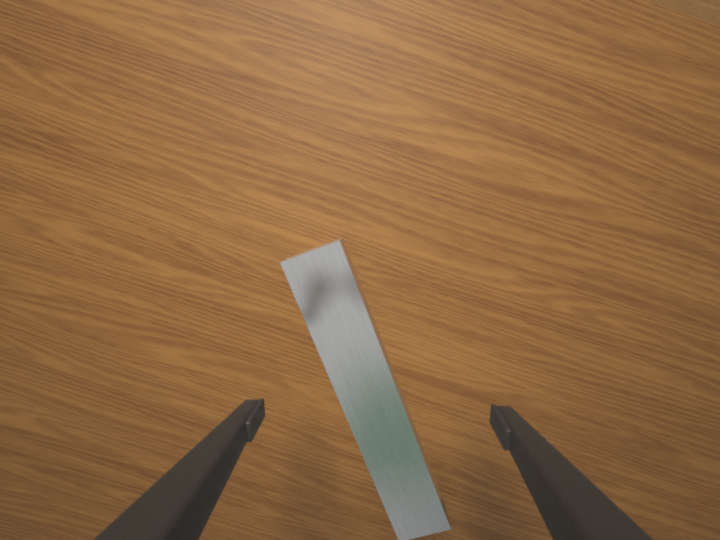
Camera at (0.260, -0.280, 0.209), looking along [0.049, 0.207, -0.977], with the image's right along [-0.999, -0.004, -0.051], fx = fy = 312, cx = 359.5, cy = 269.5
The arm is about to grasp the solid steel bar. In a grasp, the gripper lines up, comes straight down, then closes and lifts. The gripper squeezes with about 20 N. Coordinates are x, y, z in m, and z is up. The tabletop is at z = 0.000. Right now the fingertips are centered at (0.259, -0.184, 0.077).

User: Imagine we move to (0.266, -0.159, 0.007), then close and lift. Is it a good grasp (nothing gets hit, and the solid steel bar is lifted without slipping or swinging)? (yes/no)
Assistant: no
